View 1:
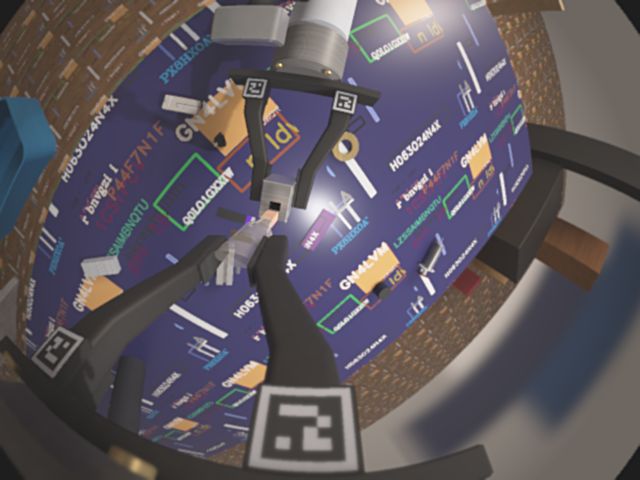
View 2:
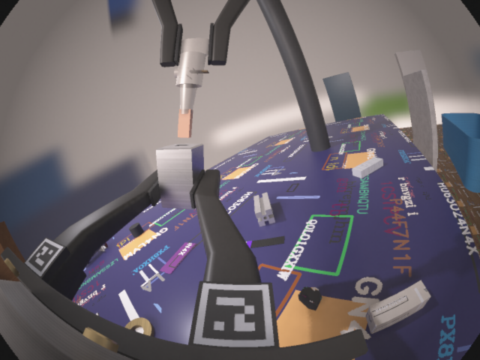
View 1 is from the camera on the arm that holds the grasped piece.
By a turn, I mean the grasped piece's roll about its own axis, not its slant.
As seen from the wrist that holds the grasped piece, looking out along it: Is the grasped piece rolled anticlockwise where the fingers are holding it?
no
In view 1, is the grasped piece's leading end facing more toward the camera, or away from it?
away
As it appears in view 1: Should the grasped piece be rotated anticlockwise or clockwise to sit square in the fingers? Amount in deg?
anticlockwise, 11.6°
